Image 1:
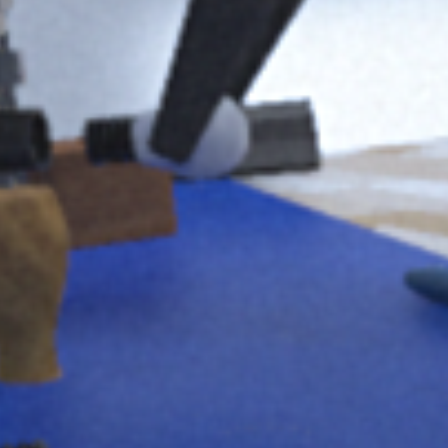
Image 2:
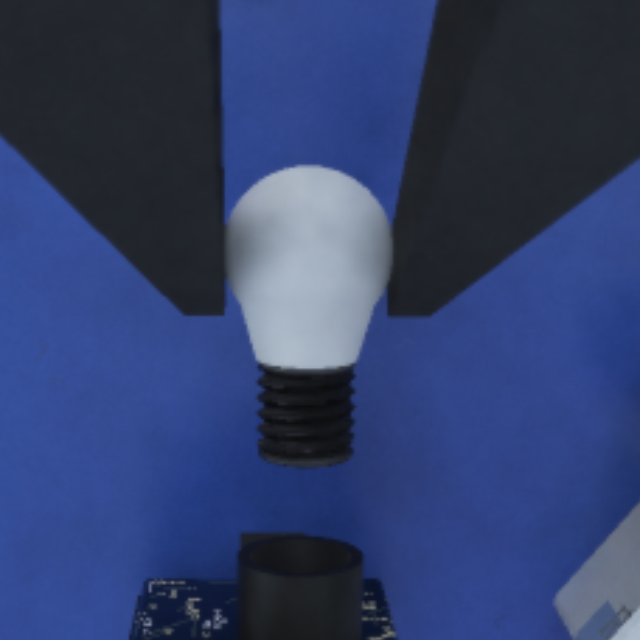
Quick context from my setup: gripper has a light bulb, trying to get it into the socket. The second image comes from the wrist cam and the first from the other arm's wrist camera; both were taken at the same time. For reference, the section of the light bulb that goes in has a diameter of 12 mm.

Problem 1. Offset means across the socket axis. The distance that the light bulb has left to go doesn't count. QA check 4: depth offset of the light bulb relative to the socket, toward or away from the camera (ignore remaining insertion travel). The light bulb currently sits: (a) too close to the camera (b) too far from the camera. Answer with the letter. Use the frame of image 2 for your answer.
b
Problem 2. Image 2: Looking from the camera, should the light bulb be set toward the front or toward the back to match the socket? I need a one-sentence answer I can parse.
It should be set toward the front.
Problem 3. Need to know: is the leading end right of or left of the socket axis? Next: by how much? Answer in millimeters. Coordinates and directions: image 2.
0 mm
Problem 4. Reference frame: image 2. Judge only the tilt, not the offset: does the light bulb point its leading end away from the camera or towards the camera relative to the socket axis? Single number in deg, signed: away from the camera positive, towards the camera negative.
0
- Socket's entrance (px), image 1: (40, 138)
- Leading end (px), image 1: (90, 142)
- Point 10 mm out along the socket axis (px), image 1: (81, 135)
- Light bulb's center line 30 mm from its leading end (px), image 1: (224, 132)
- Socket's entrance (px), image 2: (300, 555)
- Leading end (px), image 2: (305, 455)
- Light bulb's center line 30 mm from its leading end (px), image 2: (308, 207)
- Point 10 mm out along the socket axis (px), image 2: (301, 477)
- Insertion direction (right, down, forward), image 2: [-0.02, 0.98, 0.21]
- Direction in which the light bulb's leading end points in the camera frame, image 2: [-0.02, 0.98, 0.22]
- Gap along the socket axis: 12 mm
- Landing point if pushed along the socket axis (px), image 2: (304, 551)
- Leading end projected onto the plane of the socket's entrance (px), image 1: (40, 145)
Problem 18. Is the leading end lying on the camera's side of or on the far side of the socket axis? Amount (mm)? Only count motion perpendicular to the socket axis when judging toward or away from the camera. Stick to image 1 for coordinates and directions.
0 mm
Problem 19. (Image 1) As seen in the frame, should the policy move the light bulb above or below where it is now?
Above
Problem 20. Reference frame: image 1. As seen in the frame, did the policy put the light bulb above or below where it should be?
Below
